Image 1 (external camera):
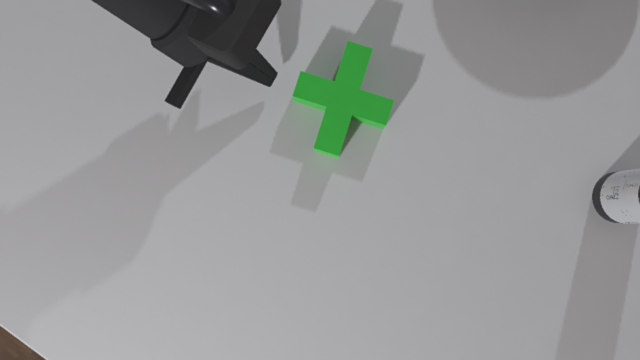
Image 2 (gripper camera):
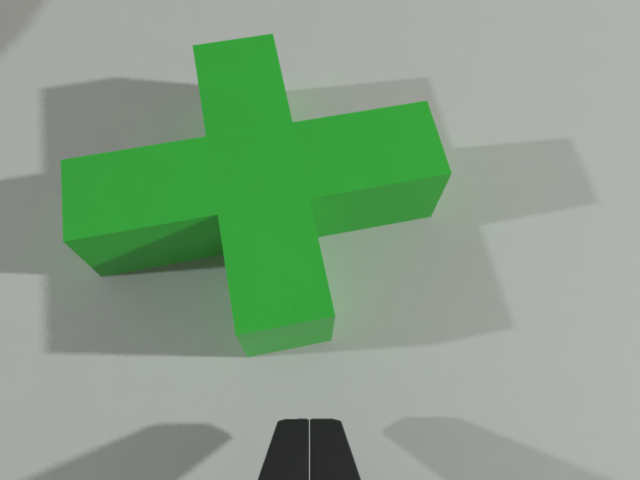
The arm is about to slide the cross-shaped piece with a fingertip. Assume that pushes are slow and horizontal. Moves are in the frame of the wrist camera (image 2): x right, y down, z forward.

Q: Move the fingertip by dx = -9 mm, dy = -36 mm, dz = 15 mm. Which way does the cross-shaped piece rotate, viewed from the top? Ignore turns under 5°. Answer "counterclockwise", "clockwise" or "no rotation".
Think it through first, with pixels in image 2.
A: The push goes from (309, 424) to (275, 255).
In image 2, it goes mostly up.
The center of mass is at (260, 190).
The push's line passes through the center of mass.
Pushing up, through the center of mass, slides it with almost no turn.
Answer: no rotation
